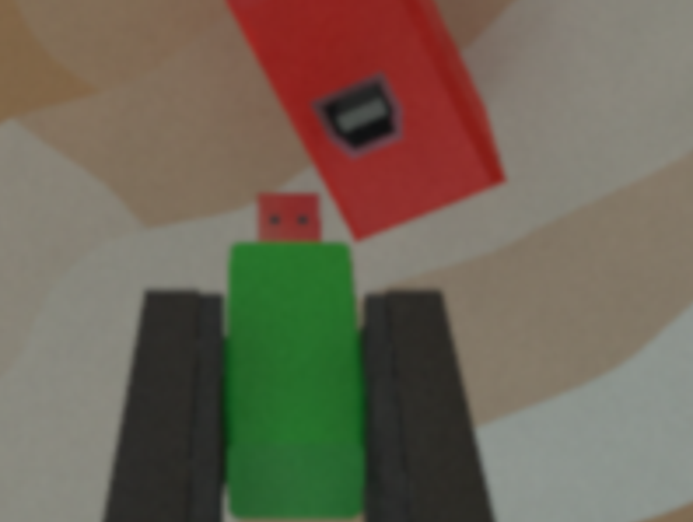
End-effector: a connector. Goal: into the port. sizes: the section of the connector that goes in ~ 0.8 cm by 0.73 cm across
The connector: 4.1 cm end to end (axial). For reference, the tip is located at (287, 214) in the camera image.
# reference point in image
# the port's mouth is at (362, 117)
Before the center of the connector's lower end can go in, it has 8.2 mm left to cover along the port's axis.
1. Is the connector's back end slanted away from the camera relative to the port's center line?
Yes

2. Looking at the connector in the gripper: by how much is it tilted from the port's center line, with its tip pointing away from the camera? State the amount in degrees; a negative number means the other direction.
-7

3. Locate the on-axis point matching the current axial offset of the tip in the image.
(363, 146)

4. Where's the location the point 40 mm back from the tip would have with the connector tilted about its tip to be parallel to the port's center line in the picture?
(271, 431)

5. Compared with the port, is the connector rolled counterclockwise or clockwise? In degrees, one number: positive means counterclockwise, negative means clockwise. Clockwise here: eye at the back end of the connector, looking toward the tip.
-27

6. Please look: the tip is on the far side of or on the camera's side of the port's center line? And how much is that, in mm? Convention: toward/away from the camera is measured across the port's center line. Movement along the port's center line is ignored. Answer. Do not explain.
Far side, 10.0 mm

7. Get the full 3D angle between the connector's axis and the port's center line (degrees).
8°
